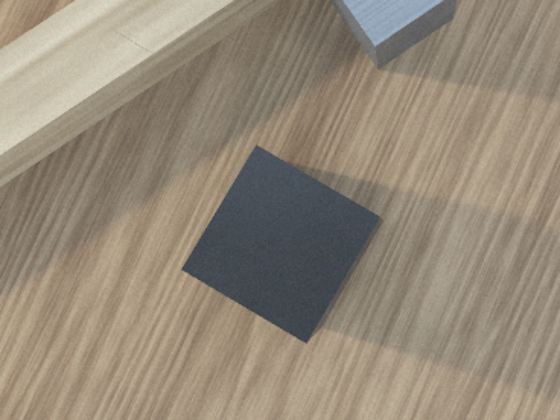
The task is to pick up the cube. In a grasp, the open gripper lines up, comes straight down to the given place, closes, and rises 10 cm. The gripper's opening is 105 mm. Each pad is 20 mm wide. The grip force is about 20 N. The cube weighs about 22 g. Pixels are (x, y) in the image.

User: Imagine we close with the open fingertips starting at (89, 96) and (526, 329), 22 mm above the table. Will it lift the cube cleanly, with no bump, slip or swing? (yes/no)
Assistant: yes
